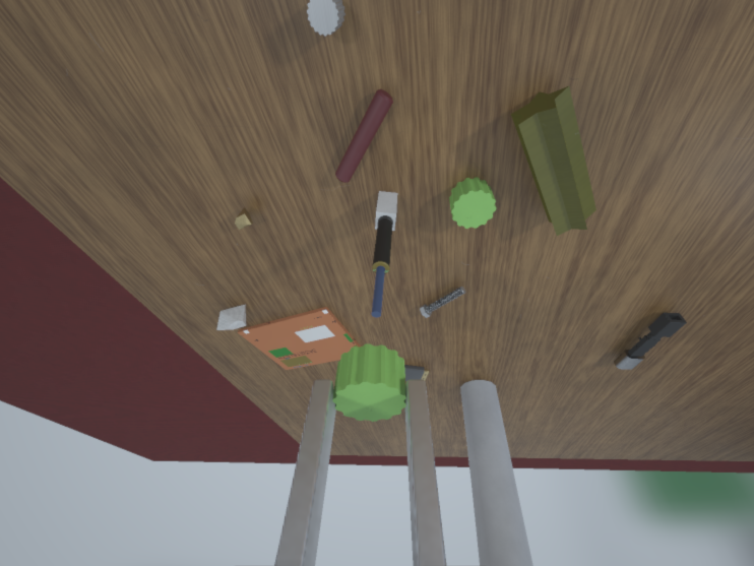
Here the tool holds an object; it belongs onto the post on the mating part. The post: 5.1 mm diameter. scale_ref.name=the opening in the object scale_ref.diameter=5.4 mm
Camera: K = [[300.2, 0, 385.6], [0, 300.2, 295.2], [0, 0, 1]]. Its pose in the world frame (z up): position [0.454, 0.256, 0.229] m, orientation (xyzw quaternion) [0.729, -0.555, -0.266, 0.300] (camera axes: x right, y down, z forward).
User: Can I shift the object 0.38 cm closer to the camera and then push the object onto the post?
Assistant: Not yet. Tilt the object's tail end 2.5° left and 7.1° farther from the camera, pivoting on its leading end. Then make that move, and push it straight on.
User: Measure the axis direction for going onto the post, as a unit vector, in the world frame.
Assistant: [0.00, 0.00, -1.00]
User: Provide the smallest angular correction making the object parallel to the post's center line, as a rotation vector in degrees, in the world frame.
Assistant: [-1, -7, 0]
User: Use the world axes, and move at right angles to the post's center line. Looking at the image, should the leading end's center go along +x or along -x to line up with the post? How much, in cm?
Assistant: 0.37 cm +x
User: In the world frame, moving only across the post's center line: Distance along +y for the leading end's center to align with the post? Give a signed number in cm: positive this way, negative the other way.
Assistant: 0.08
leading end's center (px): (371, 365)
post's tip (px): (376, 314)
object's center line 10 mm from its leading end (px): (370, 384)
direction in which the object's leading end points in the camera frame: [0.00, -0.65, 0.76]
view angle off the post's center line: 51.0°
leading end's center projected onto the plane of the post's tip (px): (376, 318)
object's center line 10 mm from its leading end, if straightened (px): (369, 385)
